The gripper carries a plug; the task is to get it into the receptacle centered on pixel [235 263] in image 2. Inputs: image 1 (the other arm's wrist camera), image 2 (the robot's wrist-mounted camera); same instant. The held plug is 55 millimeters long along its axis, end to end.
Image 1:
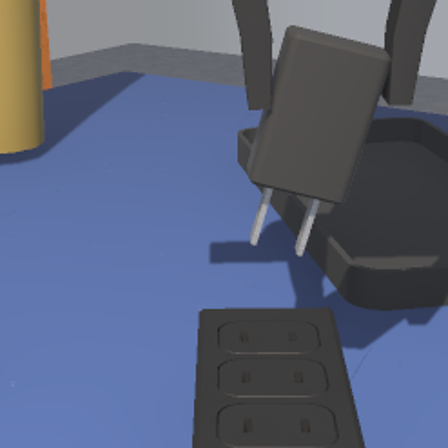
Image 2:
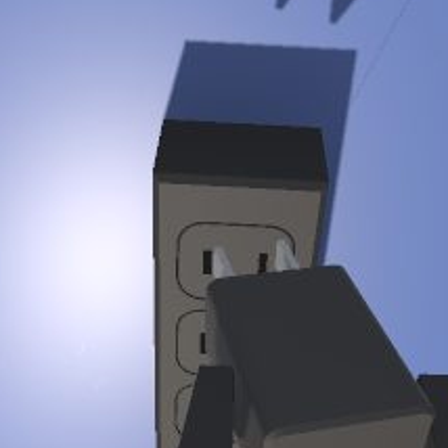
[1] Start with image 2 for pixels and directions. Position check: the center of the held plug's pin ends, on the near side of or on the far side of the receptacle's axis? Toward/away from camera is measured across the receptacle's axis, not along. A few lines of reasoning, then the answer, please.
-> Image 2: leading end at (248, 255), receptacle at (235, 263)
Image 1: leading end at (275, 247), receptacle at (268, 336)
Let g be the gap along the axis, d the offset away from image 2's camera, and s the offset to the right in image 2
s ≈ 2.8 mm
In image 2 it looks -1.7 mm out along the axis: 0.56 g + 0.83 d - 0.01 s = -1.7
In image 1 it looks 24.2 mm out along the axis: 0.91 g - 0.41 d + 0.04 s = 24.2
Solving: g = 19.6 mm, d = -15.2 mm
Answer: near side
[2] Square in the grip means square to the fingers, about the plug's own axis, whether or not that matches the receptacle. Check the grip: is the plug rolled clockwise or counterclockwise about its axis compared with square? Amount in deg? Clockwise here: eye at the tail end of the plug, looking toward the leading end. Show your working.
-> Across its leading end, its midline runs from (213, 259) to (282, 252)
Square in the fingers, that would run from (213, 259) to (282, 252)
So it's rolled about 0°
Answer: 0 deg
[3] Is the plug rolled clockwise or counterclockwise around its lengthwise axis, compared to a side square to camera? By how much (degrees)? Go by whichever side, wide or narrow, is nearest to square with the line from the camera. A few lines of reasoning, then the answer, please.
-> Across its leading end, its midline runs from (213, 259) to (282, 252)
Square to the camera, that would run from (216, 271) to (280, 240)
So it's rolled about 24° clockwise
Answer: clockwise, 24 deg
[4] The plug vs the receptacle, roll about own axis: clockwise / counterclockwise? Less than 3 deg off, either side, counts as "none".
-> none
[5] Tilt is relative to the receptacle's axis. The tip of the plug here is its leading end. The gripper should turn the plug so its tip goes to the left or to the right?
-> So the tip goes to the right.
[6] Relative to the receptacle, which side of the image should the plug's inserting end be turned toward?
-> Right
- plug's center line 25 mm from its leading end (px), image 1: (302, 158)
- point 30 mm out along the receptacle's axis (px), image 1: (270, 228)
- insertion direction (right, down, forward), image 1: [0.04, 0.89, 0.46]
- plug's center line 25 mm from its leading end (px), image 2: (285, 333)
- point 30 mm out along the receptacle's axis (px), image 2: (232, 349)
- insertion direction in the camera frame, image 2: [0.03, -0.63, 0.77]
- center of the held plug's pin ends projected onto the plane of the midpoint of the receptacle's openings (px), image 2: (248, 205)
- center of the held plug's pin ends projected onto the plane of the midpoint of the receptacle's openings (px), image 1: (274, 313)
